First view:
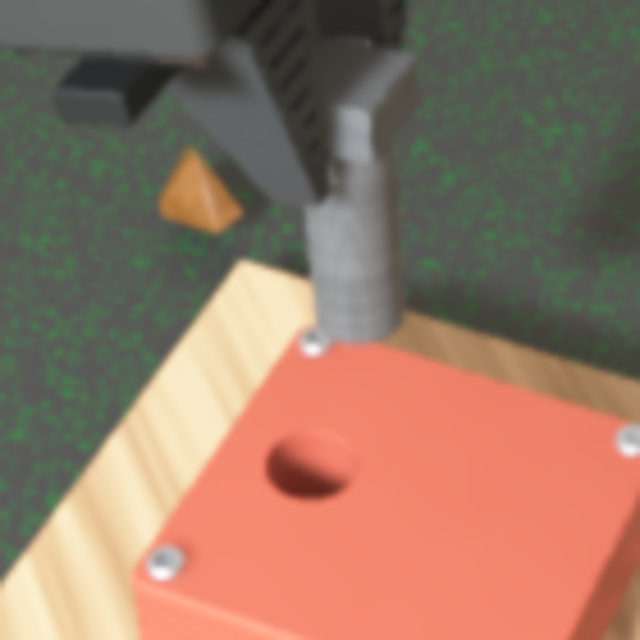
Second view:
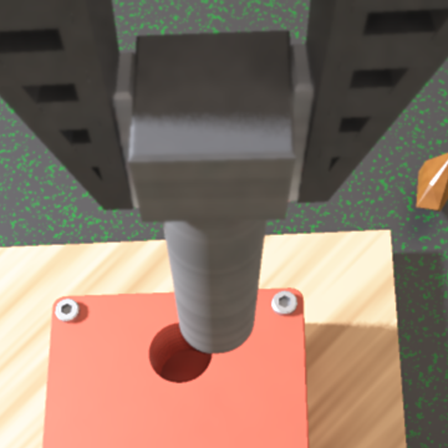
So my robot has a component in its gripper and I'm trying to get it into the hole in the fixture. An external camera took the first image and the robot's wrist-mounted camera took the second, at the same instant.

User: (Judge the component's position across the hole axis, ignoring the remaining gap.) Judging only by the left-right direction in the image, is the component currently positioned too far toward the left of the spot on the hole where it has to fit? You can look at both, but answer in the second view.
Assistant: No
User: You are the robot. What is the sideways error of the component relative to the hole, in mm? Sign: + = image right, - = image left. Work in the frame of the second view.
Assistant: +10.3 mm
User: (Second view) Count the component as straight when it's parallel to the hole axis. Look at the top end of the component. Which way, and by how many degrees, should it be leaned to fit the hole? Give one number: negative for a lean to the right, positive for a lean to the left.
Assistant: +3°
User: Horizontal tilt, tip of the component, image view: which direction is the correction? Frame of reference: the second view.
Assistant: Right
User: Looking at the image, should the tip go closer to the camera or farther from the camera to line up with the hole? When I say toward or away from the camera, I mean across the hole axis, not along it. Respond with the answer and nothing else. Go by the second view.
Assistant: farther
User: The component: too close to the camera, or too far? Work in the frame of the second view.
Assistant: Too close
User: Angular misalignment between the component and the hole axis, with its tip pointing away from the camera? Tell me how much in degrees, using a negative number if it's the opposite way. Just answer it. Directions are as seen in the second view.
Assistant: -3
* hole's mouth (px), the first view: (312, 464)
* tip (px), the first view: (360, 320)
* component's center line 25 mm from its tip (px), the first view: (352, 212)
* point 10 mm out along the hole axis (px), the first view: (310, 427)
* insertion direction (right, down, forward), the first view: [0.00, 0.78, 0.63]
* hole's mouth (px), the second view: (180, 352)
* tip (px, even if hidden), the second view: (216, 322)
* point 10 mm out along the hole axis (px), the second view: (175, 337)
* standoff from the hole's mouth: 28.9 mm
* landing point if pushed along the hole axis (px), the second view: (222, 368)
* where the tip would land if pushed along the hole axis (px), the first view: (363, 430)
